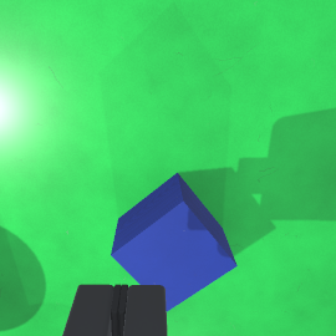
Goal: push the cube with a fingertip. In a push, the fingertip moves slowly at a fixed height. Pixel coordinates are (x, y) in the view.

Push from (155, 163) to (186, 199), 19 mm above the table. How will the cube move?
It slides, and turns clockwise by about 25° (seen from above).
